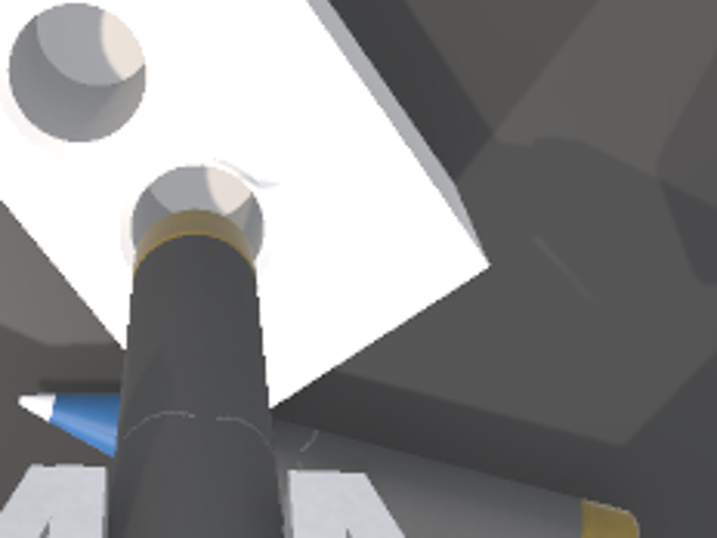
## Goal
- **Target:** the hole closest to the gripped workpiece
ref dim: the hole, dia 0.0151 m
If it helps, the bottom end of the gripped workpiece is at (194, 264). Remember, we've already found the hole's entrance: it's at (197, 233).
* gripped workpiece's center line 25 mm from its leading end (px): (194, 361)
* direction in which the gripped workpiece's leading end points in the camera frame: [0.03, -0.46, 0.89]
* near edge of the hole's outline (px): (201, 168)
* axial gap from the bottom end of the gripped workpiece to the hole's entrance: 12 mm
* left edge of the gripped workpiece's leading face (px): (143, 261)
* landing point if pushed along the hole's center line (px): (196, 226)

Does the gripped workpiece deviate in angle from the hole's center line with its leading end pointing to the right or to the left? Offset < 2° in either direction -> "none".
none

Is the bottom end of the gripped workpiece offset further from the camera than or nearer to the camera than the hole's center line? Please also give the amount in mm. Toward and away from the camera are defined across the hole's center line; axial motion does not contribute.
1 mm nearer

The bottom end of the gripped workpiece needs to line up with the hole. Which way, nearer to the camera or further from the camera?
further

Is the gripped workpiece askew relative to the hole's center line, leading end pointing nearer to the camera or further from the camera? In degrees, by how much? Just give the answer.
0°

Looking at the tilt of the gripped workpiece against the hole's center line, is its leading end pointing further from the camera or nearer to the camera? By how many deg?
0°
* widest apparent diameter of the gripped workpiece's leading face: 102 px
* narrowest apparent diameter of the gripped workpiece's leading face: 96 px
